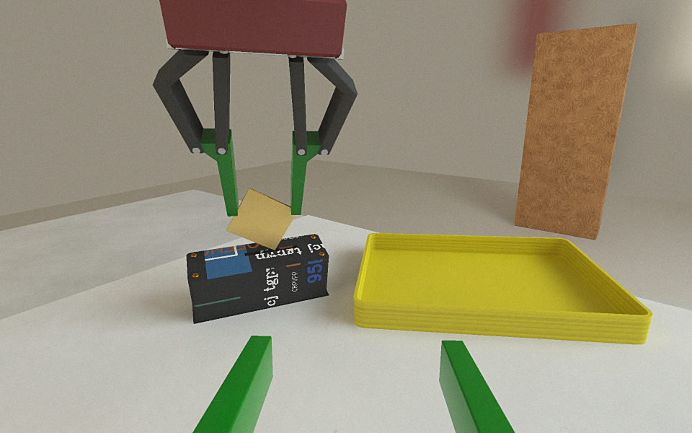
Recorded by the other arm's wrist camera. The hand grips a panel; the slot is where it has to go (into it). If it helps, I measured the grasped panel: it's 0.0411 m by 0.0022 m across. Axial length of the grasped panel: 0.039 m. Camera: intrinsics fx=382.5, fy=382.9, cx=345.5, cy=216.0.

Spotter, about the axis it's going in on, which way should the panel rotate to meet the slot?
Counterclockwise
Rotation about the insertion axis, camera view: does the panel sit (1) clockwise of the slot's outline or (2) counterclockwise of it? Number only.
1
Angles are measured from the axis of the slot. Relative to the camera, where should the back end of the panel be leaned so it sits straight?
Toward the camera
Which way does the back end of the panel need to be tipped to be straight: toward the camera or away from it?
The back end needs to be tipped toward the camera.
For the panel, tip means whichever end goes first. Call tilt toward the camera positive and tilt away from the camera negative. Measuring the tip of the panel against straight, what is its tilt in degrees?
+6.5°
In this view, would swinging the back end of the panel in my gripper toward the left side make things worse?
No
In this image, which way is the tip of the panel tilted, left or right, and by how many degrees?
Left, 28.9 degrees
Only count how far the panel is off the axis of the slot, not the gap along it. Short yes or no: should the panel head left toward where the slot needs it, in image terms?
No
